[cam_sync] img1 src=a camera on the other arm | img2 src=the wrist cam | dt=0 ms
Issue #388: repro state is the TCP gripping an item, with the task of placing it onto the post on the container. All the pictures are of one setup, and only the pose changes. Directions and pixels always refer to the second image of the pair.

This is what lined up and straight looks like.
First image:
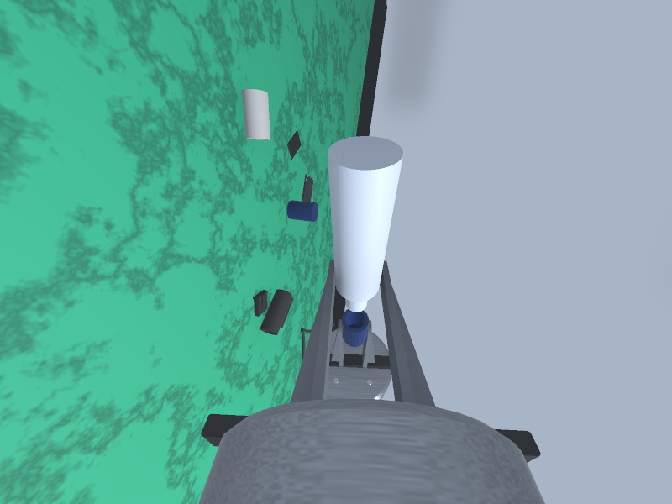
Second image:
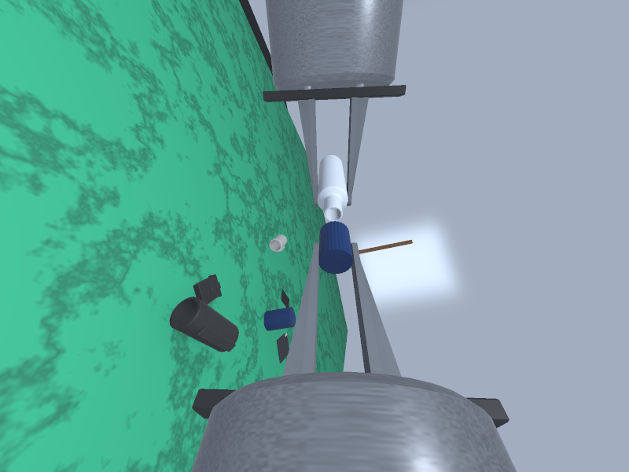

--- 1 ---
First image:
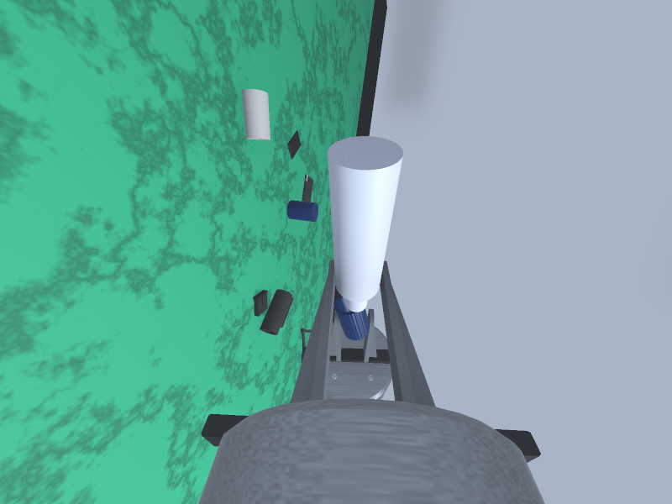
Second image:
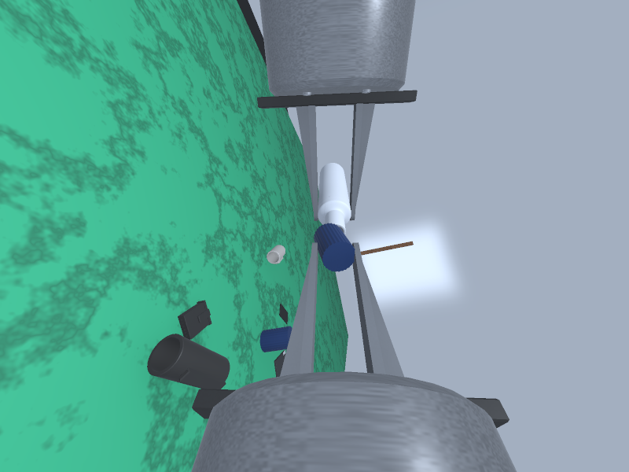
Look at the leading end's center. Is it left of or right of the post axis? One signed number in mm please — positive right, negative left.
-5.2
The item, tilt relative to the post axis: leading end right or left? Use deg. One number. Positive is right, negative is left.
-13
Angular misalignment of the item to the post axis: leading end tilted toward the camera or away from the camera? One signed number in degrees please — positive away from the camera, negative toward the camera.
12
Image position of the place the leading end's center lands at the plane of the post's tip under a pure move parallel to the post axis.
(328,233)

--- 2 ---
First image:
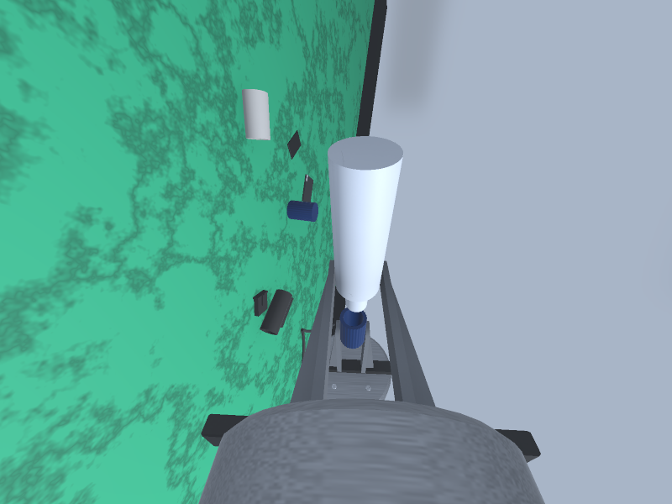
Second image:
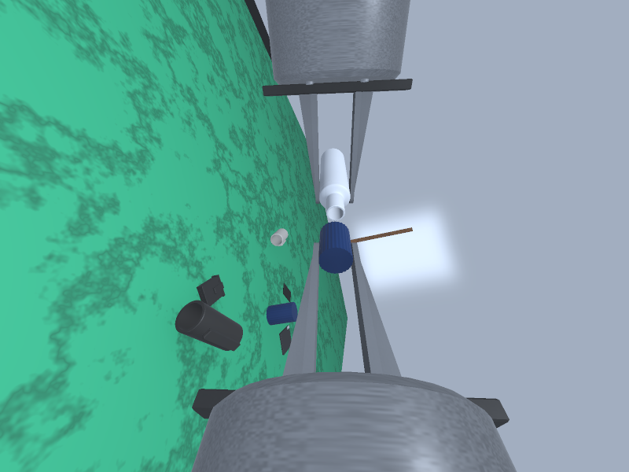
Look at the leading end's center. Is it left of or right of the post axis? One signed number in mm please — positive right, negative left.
-1.5
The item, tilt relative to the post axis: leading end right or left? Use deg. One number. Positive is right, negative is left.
0
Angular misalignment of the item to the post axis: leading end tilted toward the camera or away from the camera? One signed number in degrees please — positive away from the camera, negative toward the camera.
6
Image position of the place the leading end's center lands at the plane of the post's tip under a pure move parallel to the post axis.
(333,214)
